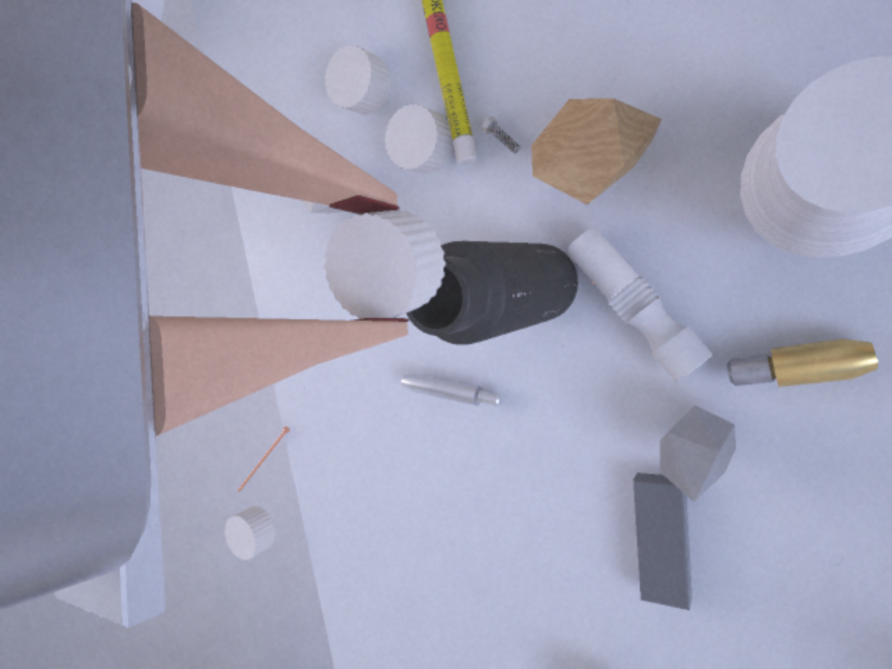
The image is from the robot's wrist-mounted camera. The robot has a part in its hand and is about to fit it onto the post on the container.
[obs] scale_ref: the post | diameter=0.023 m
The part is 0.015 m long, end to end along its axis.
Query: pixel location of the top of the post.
[433, 296]
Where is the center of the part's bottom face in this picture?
[399, 261]
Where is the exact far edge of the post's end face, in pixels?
[402, 298]
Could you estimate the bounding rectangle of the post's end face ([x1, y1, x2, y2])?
[402, 258, 467, 334]
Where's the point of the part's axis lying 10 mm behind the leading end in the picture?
[380, 266]
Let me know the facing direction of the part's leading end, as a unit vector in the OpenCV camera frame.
[0.44, -0.23, 0.87]
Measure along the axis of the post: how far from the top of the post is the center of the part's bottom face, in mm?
13 mm
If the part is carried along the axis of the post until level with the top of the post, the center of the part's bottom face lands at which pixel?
[424, 260]
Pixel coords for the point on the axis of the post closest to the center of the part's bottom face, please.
[410, 300]
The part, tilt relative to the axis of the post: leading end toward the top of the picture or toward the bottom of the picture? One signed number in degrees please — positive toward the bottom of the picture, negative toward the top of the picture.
-7
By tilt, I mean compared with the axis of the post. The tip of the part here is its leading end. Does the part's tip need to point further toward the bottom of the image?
Yes
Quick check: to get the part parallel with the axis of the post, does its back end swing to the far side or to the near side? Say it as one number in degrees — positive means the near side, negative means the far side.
-4
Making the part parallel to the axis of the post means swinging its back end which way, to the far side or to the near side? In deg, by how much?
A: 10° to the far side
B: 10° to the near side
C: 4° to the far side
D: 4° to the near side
C
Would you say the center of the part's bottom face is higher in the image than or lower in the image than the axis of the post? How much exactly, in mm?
11 mm higher
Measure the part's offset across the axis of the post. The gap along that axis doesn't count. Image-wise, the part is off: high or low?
High
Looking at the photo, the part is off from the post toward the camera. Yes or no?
No
